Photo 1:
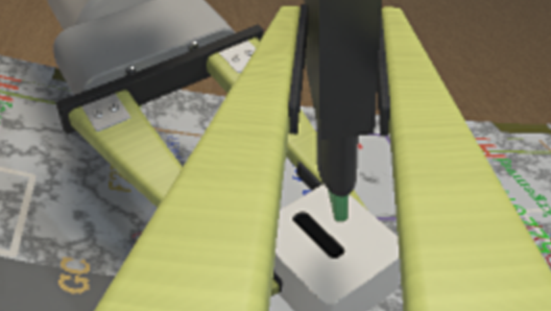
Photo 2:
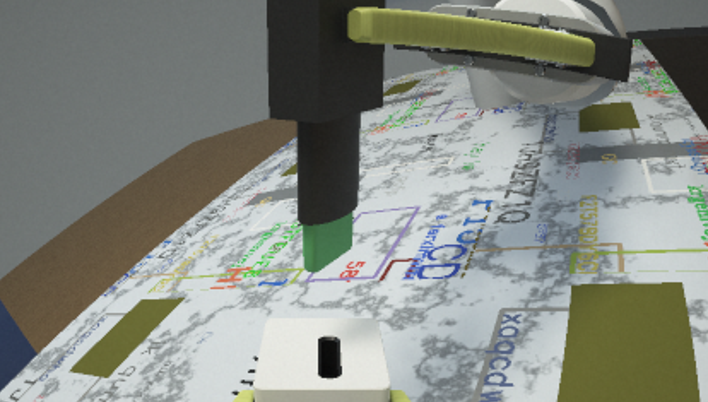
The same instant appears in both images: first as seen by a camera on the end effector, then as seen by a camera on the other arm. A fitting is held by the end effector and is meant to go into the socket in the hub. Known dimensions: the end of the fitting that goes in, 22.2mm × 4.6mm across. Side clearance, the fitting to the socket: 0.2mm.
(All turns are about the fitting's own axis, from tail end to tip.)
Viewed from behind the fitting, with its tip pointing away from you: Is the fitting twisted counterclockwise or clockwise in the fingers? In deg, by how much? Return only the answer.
10° counterclockwise

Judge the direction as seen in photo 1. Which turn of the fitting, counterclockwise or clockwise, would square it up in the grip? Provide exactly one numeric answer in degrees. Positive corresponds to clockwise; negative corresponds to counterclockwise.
10
